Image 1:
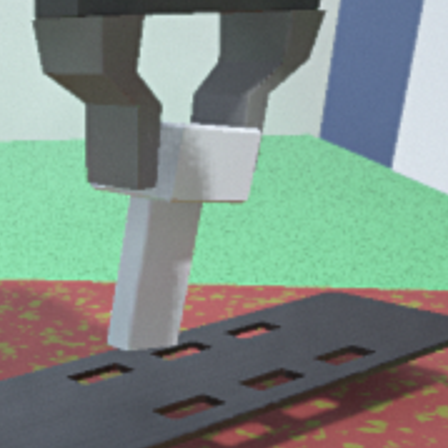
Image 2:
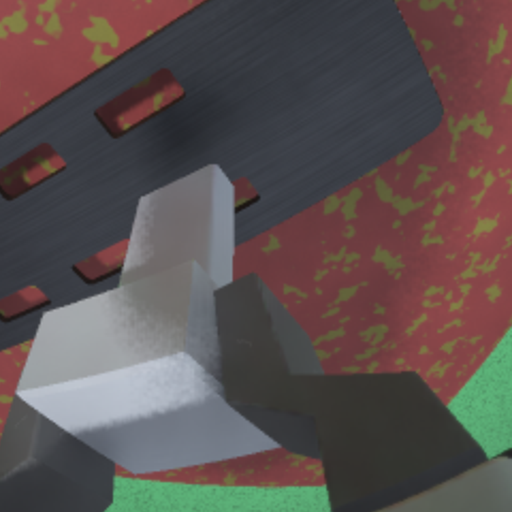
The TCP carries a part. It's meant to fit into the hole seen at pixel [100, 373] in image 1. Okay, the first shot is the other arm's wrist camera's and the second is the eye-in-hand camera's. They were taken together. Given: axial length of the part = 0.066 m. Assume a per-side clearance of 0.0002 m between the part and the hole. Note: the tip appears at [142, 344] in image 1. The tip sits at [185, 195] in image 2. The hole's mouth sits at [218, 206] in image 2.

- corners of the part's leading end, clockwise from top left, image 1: [104, 343], [156, 337], [178, 344], [126, 350]
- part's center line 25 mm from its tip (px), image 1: [155, 264]
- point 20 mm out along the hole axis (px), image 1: [104, 316]
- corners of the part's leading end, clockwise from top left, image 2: [136, 199], [215, 161], [236, 189], [158, 224]
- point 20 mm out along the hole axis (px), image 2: [224, 251]
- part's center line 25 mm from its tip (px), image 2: [176, 264]
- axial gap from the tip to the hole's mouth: 14.6 mm
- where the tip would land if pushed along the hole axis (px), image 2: [184, 165]
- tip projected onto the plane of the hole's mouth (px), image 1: [138, 386]
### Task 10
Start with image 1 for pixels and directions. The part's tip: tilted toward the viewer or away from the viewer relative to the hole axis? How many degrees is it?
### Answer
5° toward
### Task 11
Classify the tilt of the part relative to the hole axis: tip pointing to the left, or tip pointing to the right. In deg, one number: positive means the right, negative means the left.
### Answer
-5
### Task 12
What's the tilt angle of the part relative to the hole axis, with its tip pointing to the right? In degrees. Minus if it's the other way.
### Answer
-5
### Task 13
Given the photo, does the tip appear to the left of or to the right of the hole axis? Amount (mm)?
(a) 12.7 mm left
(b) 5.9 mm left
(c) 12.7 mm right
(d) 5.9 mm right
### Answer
c
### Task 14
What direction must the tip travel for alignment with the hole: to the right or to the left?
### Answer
left
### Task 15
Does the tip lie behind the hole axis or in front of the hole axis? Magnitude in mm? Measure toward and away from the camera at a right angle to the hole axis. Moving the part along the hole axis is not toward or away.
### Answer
12.0 mm in front
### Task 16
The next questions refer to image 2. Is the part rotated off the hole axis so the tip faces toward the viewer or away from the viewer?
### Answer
toward
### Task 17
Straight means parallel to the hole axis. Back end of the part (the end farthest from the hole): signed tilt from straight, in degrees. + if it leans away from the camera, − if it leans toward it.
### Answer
3°
